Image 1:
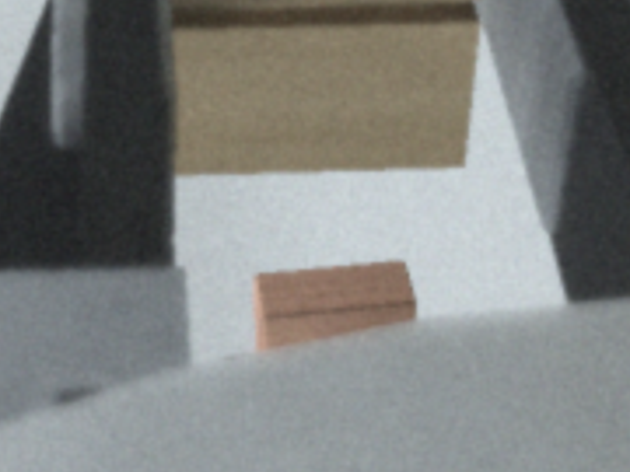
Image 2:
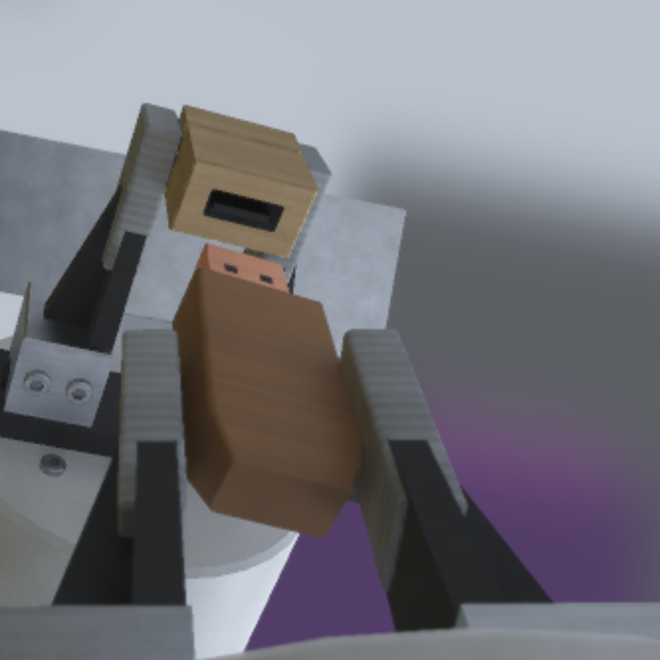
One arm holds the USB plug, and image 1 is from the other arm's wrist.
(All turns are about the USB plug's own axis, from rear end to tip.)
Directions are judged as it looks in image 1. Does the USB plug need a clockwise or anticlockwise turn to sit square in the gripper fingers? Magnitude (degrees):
clockwise, 18.9 degrees
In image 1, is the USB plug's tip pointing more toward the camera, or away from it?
toward
